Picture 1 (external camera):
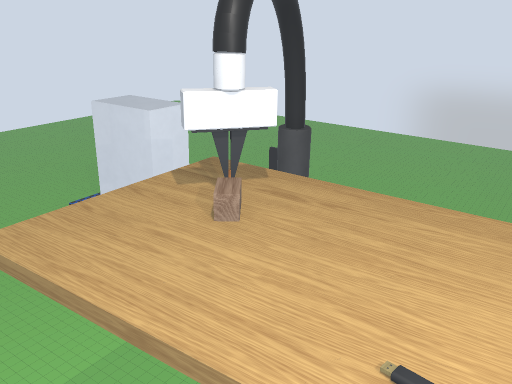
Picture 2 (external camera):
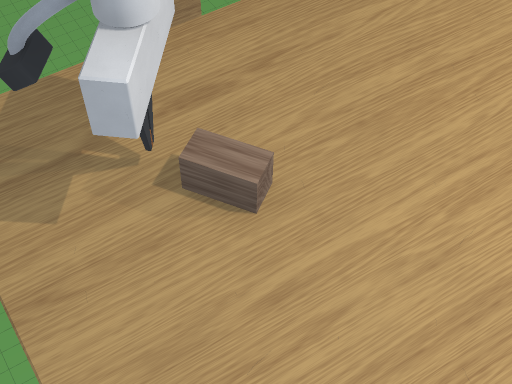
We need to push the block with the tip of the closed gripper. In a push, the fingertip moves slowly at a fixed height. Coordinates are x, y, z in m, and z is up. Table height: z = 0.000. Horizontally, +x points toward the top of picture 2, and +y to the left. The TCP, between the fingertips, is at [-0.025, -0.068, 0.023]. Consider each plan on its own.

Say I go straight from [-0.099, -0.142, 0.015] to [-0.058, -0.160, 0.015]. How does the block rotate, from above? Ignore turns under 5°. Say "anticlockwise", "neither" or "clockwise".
anticlockwise

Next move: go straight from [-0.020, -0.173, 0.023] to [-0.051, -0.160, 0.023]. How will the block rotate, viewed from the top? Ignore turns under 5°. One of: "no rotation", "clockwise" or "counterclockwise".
clockwise

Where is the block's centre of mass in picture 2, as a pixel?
[226, 170]

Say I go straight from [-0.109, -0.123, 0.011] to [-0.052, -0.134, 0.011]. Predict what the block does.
It slides, and turns clockwise by about 35° (seen from above).

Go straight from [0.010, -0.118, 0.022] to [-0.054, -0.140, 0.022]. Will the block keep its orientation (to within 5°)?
No.

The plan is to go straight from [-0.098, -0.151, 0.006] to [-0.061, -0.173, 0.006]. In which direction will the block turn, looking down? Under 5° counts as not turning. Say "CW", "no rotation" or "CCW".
CCW

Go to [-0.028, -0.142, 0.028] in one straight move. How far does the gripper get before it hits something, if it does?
About 0.039 m

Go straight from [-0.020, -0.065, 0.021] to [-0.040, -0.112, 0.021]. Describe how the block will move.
It slides along with almost no turn.

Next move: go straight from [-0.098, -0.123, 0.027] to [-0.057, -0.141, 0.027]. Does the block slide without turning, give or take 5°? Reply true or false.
true
